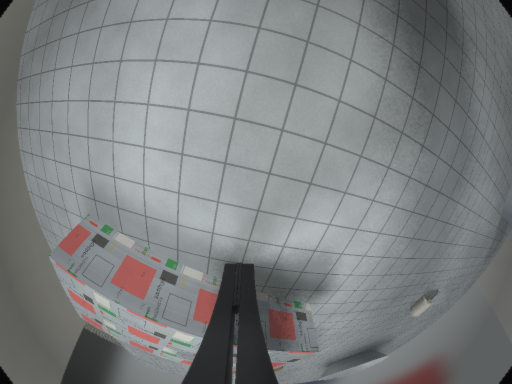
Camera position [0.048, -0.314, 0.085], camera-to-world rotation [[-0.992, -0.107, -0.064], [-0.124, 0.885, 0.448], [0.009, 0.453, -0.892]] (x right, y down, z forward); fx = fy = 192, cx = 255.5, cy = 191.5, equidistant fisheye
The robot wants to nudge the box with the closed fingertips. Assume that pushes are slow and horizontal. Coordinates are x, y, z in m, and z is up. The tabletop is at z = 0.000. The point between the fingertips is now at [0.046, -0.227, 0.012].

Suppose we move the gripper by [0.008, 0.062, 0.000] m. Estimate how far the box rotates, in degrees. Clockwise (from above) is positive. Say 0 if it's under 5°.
16

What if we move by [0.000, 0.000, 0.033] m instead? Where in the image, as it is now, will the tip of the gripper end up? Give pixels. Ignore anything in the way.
[236, 319]
